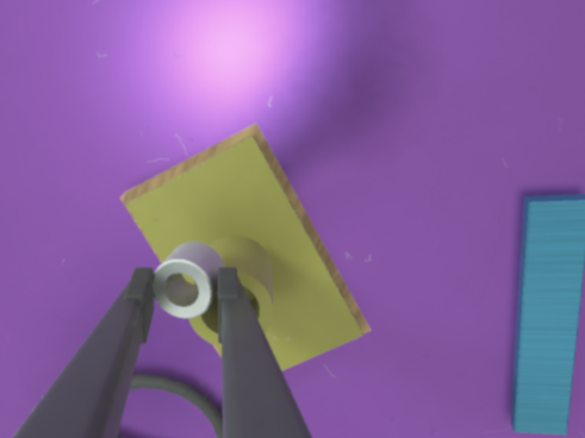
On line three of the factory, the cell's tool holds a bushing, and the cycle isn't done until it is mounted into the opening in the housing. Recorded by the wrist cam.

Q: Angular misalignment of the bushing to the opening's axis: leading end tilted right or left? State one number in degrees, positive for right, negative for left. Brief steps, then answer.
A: Leading end at [196, 269]
10 mm back along its center line: [186, 282]
If it were straight, that would be at [192, 283]
The difference has a component of 5.8 px left
At about 3.44 px/mm, that's 5.8 / 3.44 = 1.7 mm
Its rear end leans asin(1.7 / 10) = 10° that way, so its leading end points right
=> 10
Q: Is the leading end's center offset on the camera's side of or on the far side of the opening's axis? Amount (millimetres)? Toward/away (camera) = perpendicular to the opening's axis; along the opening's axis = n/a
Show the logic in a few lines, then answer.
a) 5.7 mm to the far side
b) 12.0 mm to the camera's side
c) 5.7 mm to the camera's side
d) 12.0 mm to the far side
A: Leading end at [196, 269], opening at [229, 310]
Gap along the axis ≈ 1.7 mm
Pushed straight in, it lands at [197, 267]
Its miss has a component of 34.8 px towards the camera
Scale that way ≈ 2.9 px/mm
Offset = 34.8 / 2.9 = 12.0 mm
=> b
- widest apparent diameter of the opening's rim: 60 px
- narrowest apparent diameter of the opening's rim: 54 px
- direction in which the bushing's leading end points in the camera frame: [0.26, -0.28, 0.92]
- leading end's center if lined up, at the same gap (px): [229, 312]
